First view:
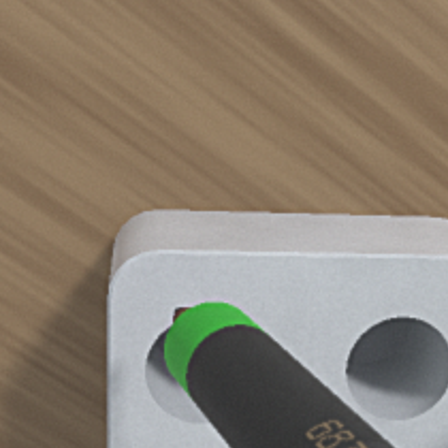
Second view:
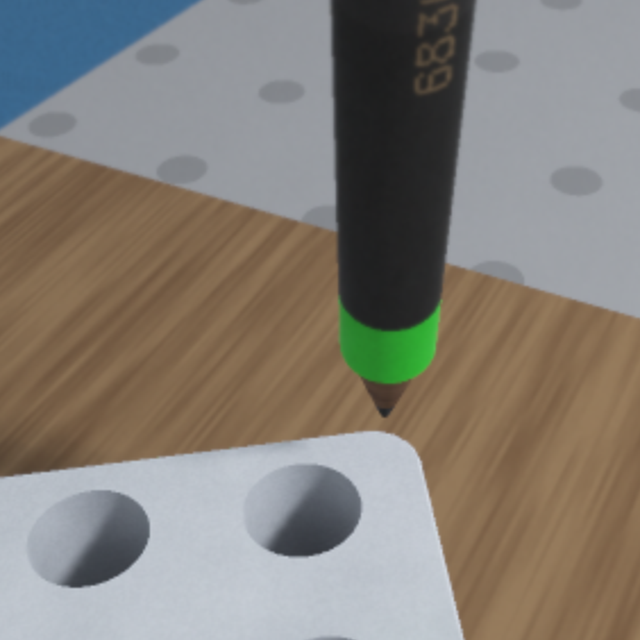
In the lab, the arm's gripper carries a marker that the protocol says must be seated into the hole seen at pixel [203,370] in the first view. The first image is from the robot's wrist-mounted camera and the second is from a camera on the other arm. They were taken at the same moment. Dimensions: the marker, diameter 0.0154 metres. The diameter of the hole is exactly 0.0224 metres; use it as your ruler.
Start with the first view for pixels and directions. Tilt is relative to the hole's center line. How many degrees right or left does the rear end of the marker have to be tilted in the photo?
13° left.
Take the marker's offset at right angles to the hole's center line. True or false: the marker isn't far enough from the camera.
True
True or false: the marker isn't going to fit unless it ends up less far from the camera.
False
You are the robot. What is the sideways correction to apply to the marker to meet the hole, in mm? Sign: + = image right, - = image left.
+3 mm
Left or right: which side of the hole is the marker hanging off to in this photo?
left
